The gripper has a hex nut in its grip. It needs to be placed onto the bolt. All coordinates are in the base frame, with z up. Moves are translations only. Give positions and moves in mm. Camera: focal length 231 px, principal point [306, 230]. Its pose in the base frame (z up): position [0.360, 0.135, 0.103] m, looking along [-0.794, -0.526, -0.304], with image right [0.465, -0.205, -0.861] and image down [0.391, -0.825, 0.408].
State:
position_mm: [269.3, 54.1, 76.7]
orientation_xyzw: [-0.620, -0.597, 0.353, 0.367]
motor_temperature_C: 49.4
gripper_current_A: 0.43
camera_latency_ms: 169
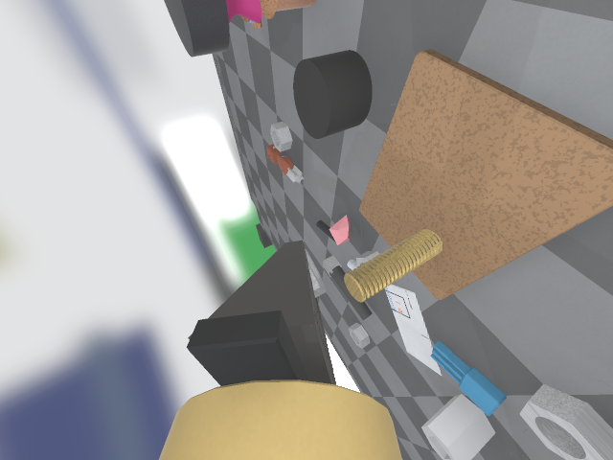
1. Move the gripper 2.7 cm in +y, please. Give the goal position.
[269.3, 81.1, 76.7]
